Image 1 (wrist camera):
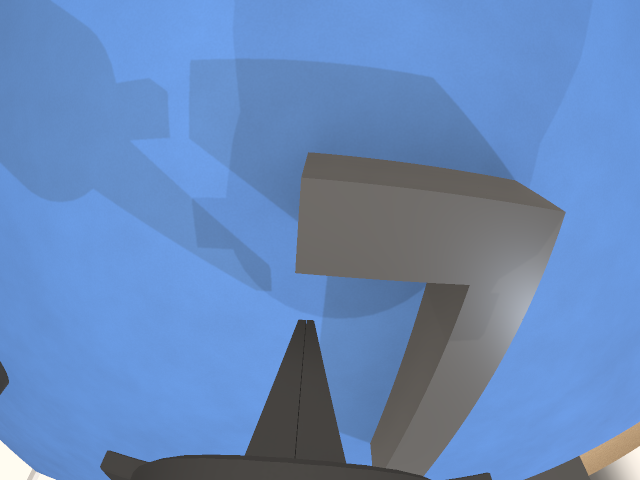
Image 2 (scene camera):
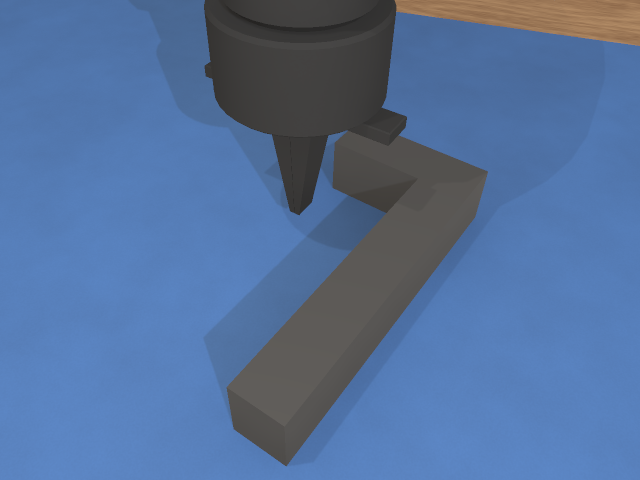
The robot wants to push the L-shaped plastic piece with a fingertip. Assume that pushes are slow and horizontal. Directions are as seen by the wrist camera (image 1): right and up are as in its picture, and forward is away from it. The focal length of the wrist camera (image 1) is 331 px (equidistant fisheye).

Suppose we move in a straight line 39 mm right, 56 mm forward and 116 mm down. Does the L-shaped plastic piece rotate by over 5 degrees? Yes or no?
No

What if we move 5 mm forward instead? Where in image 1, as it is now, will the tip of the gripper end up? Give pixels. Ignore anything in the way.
(306, 326)
